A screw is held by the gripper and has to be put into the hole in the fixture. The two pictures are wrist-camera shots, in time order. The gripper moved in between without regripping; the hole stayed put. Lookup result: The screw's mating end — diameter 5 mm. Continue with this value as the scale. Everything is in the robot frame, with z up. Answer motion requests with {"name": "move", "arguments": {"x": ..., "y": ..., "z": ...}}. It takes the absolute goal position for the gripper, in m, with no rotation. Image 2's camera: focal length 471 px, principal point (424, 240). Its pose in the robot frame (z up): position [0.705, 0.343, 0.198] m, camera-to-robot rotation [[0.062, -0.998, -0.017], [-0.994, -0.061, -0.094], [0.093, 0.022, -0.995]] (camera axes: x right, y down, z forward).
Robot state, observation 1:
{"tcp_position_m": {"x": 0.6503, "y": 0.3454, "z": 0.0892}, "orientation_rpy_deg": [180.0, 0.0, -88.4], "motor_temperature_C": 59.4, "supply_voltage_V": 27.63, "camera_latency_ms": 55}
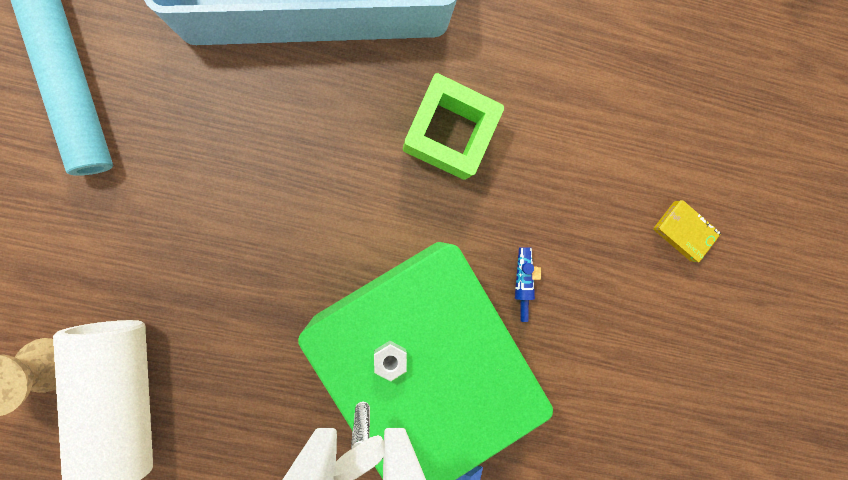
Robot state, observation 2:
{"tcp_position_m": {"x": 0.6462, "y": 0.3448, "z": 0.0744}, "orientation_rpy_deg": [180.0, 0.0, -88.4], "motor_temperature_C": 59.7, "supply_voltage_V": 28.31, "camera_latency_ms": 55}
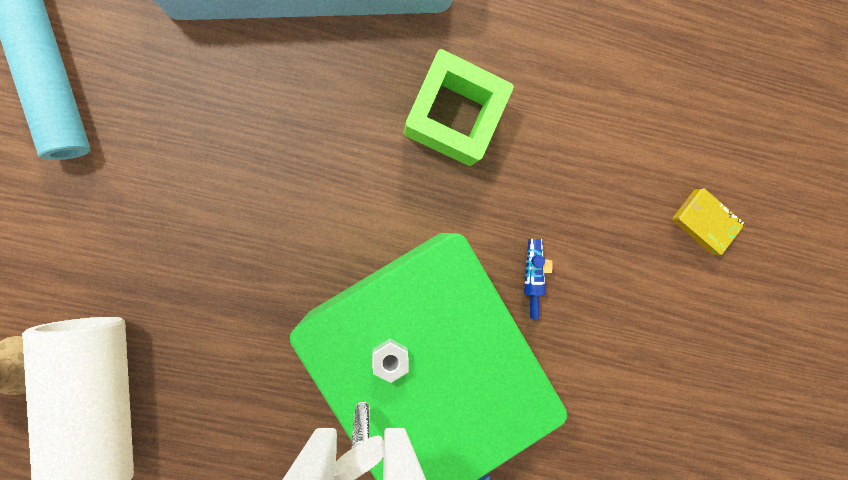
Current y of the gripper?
0.3448 m
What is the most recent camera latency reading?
55 ms
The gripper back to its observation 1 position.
{"name": "move", "arguments": {"x": 0.6503, "y": 0.3454, "z": 0.0892}}
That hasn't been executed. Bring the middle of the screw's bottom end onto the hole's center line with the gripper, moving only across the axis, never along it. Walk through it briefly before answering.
Now at {"x": 0.6462, "y": 0.3448, "z": 0.0744}
Move by {"x": 0.0146, "y": -0.0083, "z": 0.0000}
x: 0.6462 + 0.0146 = 0.6608
y: 0.3448 - 0.0083 = 0.3365
z: 0.0744 + 0.0000 = 0.0744
Answer: {"name": "move", "arguments": {"x": 0.6608, "y": 0.3365, "z": 0.0744}}
